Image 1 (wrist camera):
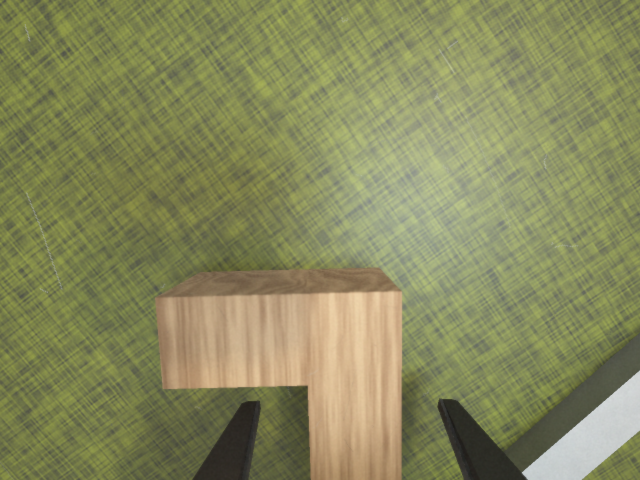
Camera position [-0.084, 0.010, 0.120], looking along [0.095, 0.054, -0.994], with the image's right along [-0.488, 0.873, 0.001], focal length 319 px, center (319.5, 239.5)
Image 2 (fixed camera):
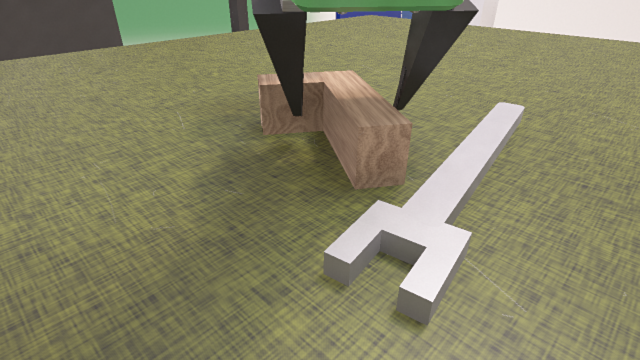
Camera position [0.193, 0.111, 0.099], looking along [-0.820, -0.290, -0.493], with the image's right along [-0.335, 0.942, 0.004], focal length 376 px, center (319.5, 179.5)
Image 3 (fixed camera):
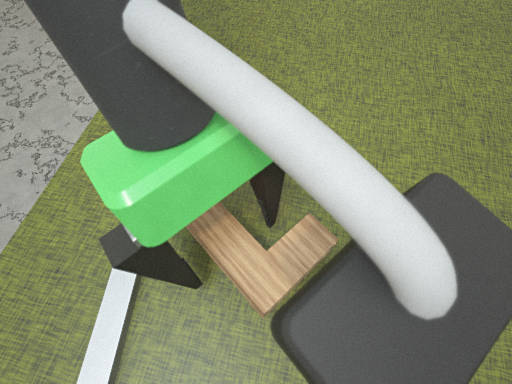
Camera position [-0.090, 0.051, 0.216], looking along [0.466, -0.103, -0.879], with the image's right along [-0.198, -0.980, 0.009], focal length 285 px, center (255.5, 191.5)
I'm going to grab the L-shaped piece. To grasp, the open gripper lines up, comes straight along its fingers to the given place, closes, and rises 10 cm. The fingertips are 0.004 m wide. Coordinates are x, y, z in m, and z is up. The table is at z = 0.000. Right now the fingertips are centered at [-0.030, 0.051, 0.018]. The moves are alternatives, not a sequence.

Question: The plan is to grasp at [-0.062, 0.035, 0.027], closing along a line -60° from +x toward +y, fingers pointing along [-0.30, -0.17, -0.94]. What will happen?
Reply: A finger hits the L-shaped piece on the way in.

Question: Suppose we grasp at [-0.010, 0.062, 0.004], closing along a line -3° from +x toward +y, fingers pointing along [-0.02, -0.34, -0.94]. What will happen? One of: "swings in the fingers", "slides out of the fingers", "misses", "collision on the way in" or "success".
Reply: collision on the way in

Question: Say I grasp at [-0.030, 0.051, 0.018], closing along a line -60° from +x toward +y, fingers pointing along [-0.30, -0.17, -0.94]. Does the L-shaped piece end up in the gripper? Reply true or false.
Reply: true
